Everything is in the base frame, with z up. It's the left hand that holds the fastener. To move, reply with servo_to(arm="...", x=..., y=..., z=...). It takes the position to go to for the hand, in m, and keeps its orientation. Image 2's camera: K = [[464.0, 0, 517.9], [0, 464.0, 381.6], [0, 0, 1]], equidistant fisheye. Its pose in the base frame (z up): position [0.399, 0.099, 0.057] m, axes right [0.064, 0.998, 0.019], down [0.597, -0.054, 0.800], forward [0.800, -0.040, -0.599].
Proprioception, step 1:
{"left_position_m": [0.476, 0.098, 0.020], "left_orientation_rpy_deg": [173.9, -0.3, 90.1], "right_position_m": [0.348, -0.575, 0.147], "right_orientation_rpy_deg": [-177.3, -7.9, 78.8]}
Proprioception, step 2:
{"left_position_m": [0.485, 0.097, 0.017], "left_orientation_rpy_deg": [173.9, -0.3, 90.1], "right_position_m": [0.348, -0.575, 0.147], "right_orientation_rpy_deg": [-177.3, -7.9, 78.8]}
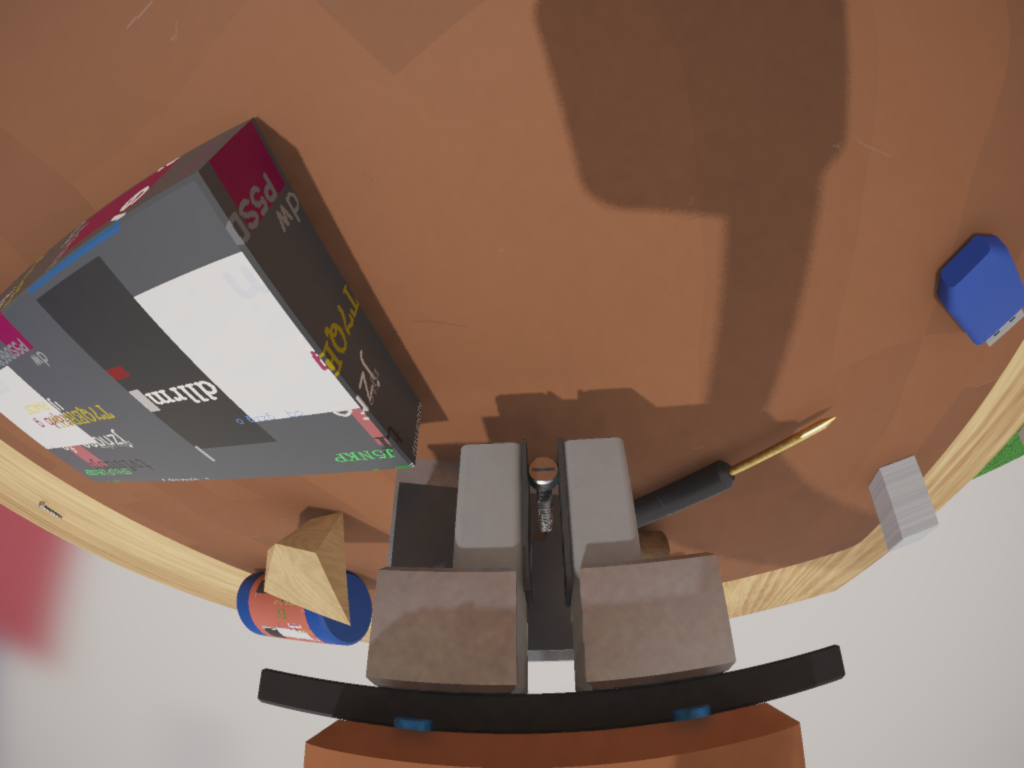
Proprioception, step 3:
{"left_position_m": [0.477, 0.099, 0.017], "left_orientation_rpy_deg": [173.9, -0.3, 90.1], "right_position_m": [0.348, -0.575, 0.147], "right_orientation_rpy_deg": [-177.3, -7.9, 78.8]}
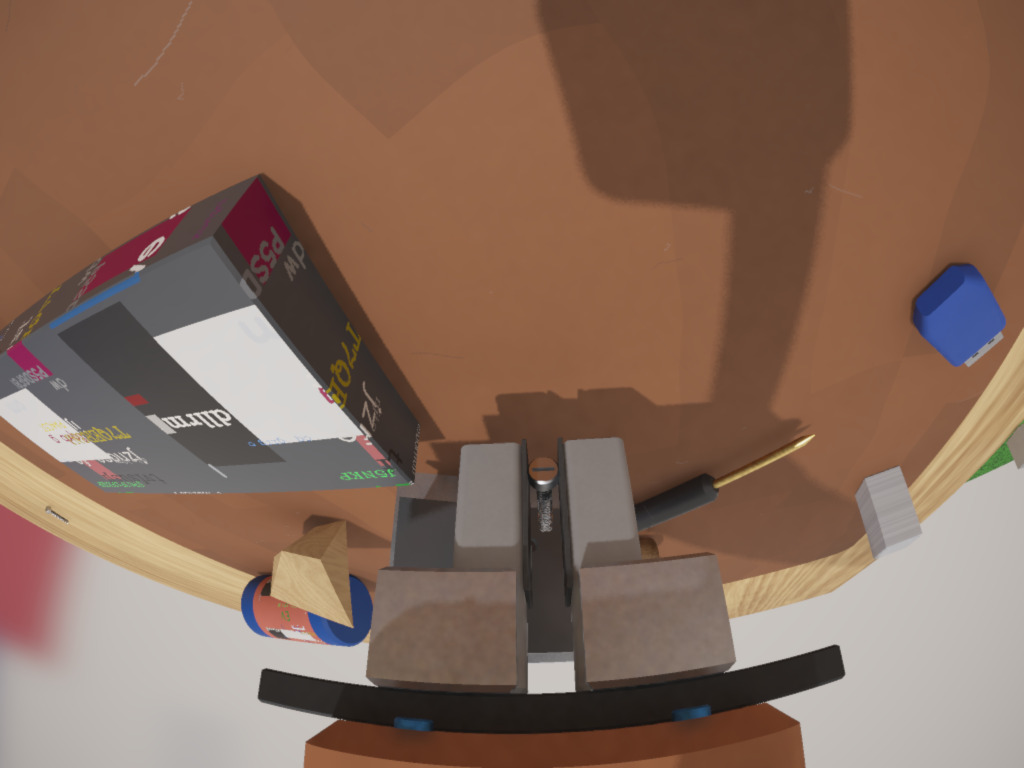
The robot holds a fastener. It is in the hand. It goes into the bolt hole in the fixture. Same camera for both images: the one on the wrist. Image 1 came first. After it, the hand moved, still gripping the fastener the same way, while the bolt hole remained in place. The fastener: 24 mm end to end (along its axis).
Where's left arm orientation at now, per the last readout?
[173.9, -0.3, 90.1]
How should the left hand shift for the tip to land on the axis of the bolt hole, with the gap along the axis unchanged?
servo_to(arm="left", x=0.477, y=0.099, z=0.017)
